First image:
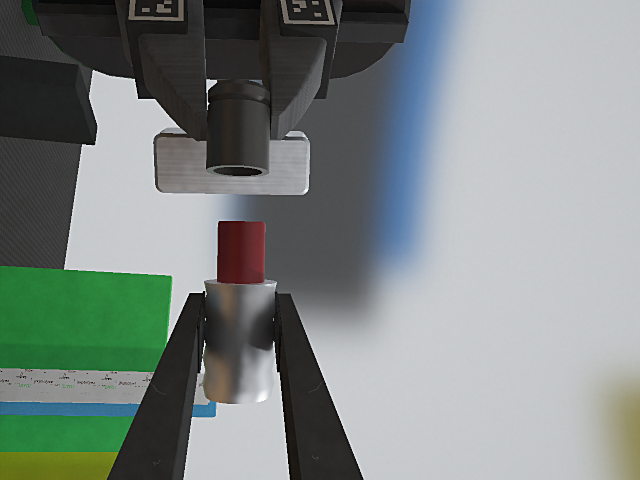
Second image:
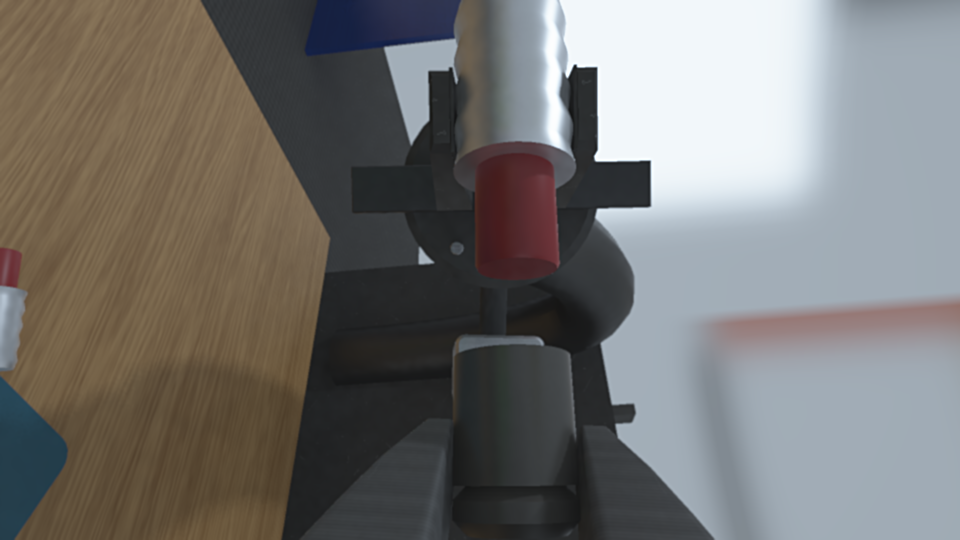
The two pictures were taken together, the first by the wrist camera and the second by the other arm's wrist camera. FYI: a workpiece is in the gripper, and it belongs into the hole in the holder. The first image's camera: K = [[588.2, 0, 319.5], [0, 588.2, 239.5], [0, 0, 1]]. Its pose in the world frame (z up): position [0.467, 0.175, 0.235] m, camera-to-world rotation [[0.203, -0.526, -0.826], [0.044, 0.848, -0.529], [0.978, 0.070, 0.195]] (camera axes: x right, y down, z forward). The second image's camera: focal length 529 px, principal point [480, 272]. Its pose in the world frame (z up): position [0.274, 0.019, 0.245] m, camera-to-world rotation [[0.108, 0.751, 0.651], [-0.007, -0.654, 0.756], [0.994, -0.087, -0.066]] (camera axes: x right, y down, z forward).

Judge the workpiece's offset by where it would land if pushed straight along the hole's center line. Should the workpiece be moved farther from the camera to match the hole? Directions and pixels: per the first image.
No
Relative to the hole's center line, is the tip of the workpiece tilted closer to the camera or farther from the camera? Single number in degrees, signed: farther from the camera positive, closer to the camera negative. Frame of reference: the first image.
-5
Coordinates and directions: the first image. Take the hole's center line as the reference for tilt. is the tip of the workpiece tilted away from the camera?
no
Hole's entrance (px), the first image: [237, 171]
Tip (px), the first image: [241, 221]
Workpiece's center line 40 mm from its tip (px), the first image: [239, 363]
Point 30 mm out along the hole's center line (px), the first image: [235, 279]
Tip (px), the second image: [517, 269]
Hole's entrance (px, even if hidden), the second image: [511, 357]
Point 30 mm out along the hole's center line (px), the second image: [506, 185]
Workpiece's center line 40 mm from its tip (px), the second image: [510, 54]
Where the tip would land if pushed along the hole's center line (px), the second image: [520, 355]
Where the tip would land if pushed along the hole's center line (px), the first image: [242, 172]
